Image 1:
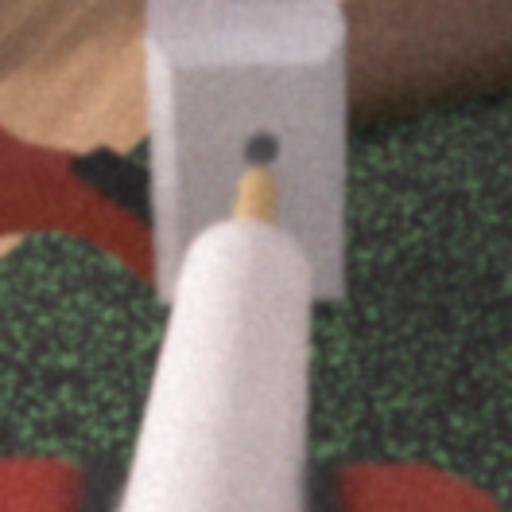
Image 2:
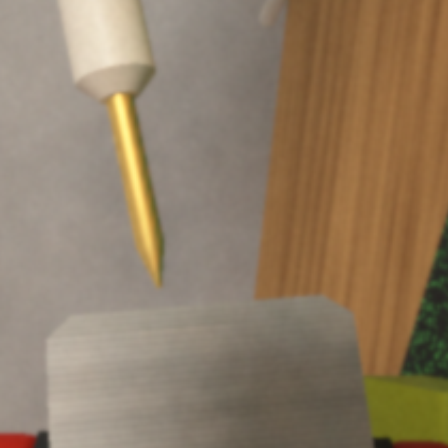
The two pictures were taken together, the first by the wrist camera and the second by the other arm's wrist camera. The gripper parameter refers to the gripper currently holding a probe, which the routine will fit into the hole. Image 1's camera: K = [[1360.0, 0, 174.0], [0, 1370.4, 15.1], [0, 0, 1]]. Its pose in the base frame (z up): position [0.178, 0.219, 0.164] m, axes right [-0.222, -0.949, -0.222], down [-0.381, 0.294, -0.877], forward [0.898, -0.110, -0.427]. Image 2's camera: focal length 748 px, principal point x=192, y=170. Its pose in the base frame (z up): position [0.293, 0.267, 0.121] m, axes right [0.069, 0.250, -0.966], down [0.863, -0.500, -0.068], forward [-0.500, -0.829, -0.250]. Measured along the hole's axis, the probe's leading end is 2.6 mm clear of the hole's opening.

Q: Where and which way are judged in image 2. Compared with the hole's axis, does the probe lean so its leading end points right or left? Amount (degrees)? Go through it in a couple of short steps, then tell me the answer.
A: Leading end at x=159, y=288
20 mm back along its center line: x=117, y=84
If it were straight, that would be at x=144, y=88
The difference has a component of 26.4 px left
At about 10.15 px/mm, that's 26.4 / 10.15 = 2.6 mm
Its tail end leans asin(2.6 / 20) = 7° that way, so its leading end points right
Final answer: Right, 7°
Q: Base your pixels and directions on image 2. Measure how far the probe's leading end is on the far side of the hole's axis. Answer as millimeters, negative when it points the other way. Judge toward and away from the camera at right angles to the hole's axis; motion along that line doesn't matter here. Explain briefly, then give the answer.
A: Image 2: leading end at x=159, y=288, hole at x=161, y=316
Image 1: leading end at x=263, y=167, hole at x=262, y=152
Let g be the gap along the axis, d the offset away from image 2's camera, and s the offset to the right in image 2
s ≈ 0.0 mm
In image 2 it looks 2.6 mm out along the axis: 0.99 g - 0.1 d = 2.6
In image 1 it looks -0.1 mm across the axis (right is positive): 0.99 d - 0.13 s = -0.1
Solving: g = 2.6 mm, d = -0.1 mm
Final answer: -0.1
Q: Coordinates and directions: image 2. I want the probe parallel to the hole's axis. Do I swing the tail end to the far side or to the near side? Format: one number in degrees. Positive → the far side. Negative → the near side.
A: 6
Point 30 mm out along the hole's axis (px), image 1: x=288, y=384
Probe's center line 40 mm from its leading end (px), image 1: x=223, y=445
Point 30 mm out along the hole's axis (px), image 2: x=139, y=23
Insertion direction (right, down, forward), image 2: [0.09, 0.95, -0.29]
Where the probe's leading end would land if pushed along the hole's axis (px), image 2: x=161, y=316
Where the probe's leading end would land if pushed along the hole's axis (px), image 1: x=261, y=151
